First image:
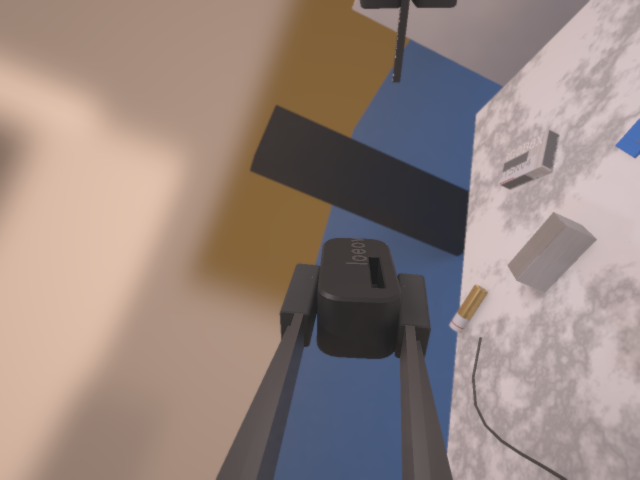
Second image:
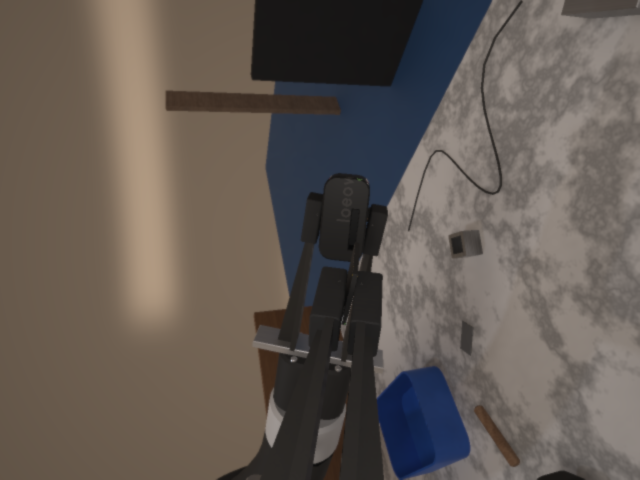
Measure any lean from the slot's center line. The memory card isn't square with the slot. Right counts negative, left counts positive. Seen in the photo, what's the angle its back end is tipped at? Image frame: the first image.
-2°

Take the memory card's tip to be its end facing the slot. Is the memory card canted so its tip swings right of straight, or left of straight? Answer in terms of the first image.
Left

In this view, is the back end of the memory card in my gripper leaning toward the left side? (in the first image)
No

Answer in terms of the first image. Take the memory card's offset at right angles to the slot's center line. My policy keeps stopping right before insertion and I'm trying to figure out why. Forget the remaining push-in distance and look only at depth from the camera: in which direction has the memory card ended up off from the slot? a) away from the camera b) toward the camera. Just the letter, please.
b

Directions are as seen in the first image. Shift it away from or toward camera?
Away

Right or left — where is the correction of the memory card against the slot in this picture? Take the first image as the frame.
Left

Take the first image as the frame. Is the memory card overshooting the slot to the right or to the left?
right

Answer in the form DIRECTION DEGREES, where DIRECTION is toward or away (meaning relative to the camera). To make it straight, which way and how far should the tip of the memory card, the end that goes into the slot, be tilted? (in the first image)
toward 8

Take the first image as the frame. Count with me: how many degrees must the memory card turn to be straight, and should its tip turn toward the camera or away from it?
8 degrees, toward the camera.
